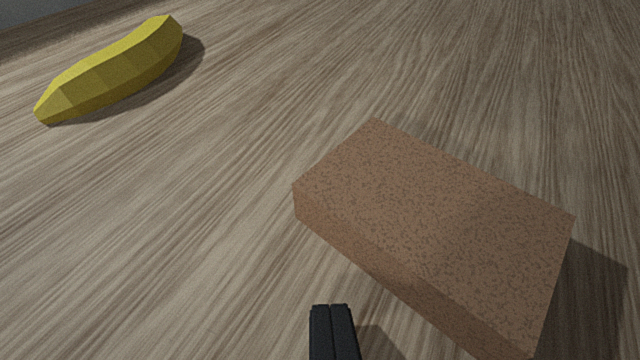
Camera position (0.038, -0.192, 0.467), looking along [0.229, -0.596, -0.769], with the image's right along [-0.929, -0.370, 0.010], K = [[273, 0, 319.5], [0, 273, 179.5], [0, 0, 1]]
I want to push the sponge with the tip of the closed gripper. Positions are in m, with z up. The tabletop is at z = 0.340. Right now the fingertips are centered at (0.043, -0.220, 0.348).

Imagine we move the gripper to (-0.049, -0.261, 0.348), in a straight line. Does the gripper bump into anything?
Yes

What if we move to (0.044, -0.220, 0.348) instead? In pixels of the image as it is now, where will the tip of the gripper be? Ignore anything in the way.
(327, 315)

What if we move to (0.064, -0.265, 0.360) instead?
(322, 198)

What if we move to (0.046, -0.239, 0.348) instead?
(340, 270)

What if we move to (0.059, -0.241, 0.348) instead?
(314, 256)
